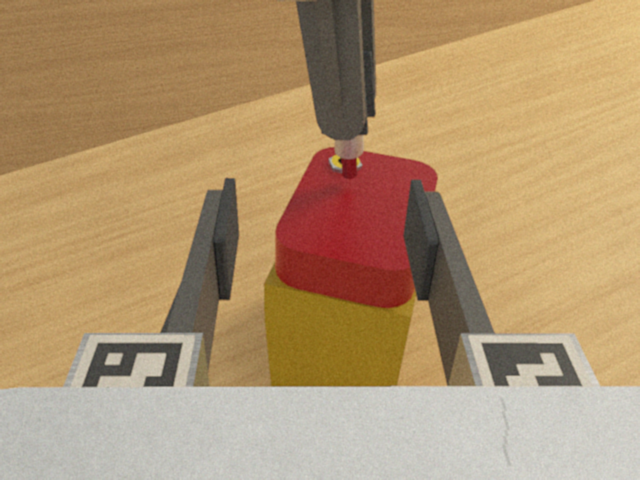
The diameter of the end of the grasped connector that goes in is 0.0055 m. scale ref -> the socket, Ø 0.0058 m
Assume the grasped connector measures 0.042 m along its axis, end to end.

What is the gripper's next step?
Swing the grasped connector's rear end 5 degrees right and 4 degrees away from the camera, pivoting on its tip. Move the grasped connector 1.9 mm left and 12.5 mm away from the camera. Then push it straight in.

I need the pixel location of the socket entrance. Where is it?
[345, 161]

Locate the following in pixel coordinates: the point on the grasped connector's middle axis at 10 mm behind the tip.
[349, 152]

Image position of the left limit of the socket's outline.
[337, 160]

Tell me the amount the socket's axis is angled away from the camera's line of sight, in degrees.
58 degrees

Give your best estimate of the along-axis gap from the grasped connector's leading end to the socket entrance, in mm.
1.8 mm

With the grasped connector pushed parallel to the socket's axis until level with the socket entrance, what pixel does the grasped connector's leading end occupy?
[349, 180]

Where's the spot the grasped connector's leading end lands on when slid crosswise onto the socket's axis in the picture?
[345, 156]
